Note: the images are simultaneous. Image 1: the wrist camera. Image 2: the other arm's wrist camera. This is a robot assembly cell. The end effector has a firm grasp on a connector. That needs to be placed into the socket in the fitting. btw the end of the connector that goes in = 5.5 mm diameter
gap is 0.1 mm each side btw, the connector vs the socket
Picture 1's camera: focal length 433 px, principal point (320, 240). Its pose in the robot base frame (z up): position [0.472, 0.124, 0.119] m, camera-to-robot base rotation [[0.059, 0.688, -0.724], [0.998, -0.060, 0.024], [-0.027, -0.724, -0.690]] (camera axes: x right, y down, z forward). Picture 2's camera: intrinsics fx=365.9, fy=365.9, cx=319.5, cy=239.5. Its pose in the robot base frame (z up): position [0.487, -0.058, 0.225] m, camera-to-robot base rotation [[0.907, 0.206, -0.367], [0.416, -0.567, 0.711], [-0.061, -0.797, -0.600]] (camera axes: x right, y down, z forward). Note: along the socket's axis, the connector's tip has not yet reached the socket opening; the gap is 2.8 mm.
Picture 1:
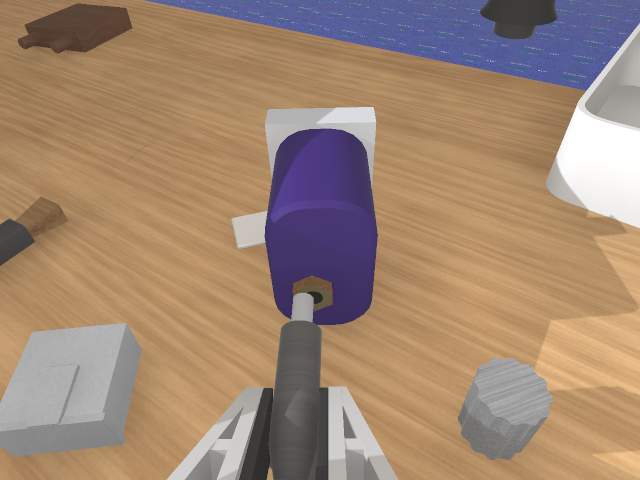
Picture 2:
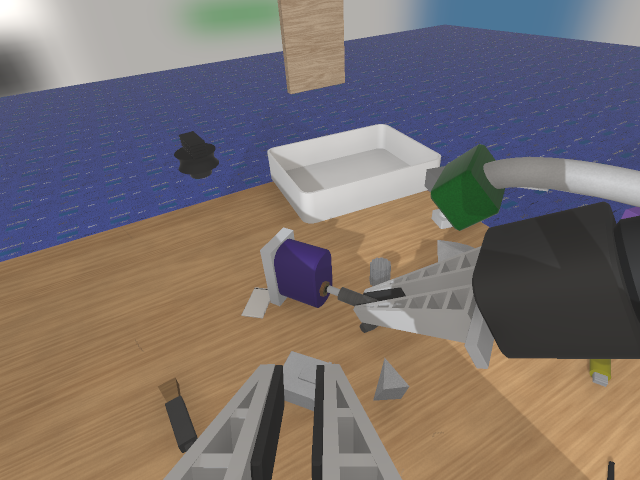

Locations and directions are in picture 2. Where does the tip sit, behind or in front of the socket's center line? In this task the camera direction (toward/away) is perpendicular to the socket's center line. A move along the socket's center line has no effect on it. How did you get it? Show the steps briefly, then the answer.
Picture 2: tip at (327, 288), socket at (326, 289)
Picture 1: tip at (303, 296), socket at (312, 297)
Let g be the gap along the axis, d the offset away from picture 2's camera, and s the offset downward in picture 2
s ≈ -1.0 mm
In picture 2 it looks 1.0 mm out along the axis: 0.93 g + 0.36 d = 1.0
In picture 1 it looks -2.5 mm across the axis (right is positive): 0.7 d - 0.72 s = -2.5
Solving: g = 2.9 mm, d = -4.6 mm
Final answer: in front
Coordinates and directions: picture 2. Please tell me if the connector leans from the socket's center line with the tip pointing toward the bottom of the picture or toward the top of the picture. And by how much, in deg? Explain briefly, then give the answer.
Tip at (327, 288)
30 mm back along its center line: (363, 302)
If it were straight, that would be at (364, 300)
The difference has a component of 1.8 px toward the bottom of the picture
At about 1.38 px/mm, that's 1.8 / 1.38 = 1.3 mm
Its rear end leans asin(1.3 / 30) = 2° that way, so its tip points toward the top of the picture
Final answer: up, 2°
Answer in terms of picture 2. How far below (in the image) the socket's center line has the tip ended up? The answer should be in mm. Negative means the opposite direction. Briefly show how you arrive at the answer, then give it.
Tip at (327, 288), socket at (326, 289)
Gap along the axis ≈ 2.8 mm
Pushed straight in, it lands at (324, 287)
Its miss has a component of 1.3 px toward the top of the picture
Scale that way ≈ 1.31 px/mm
Offset = 1.3 / 1.31 = 1.0 mm
Final answer: -1.0
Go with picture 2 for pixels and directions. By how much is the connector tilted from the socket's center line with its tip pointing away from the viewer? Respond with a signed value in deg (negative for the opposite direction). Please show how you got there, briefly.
If it were straight, the connector would be seen about 69° from end-on
It's seen about 70° from end-on
Its rear end leans 70 - 69 = 1° away from the viewer, so its tip points toward the viewer
Final answer: -1
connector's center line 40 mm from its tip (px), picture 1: (292, 454)
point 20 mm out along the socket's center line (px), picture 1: (311, 361)
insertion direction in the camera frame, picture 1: [0.01, -0.69, 0.72]
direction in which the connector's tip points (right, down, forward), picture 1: [0.03, -0.72, 0.70]
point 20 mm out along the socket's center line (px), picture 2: (349, 297)
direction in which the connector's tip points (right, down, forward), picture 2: [-0.87, -0.29, 0.41]
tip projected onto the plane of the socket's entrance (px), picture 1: (303, 288)
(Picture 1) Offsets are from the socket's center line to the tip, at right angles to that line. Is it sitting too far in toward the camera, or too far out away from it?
Too far in toward the camera
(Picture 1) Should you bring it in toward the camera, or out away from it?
Out away from it
